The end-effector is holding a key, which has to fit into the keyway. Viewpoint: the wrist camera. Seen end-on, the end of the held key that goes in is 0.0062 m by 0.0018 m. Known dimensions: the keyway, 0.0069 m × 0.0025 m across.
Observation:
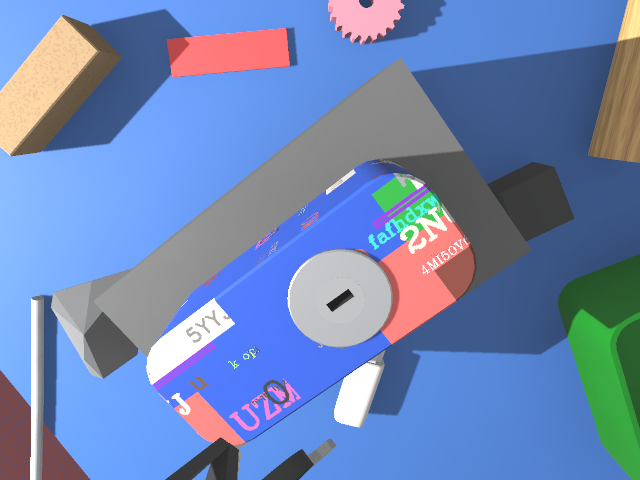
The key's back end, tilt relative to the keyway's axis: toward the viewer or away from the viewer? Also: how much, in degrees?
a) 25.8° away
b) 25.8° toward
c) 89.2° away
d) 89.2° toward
b
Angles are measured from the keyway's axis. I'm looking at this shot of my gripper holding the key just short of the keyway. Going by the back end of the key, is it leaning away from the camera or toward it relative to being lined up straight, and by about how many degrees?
Toward the camera, 25.8°
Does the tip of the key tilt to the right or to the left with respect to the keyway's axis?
Right
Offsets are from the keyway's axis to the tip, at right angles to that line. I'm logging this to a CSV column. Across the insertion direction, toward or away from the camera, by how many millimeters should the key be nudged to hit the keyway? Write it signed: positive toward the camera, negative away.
25.1
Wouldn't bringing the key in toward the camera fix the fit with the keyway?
Yes
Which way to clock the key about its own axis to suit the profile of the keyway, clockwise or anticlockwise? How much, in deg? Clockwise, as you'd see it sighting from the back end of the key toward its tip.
9.4° clockwise
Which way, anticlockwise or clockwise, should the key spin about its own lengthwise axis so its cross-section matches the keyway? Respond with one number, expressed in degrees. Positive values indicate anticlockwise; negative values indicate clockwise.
-9.4
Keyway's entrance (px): (340, 300)
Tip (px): (330, 444)
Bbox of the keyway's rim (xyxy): [326, 288, 354, 312]
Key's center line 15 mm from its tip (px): (306, 464)
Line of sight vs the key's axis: 22.6°
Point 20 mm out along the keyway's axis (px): (344, 337)
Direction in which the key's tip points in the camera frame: [0.33, 0.16, 0.93]
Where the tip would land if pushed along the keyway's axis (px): (329, 391)
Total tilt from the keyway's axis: 31.0°
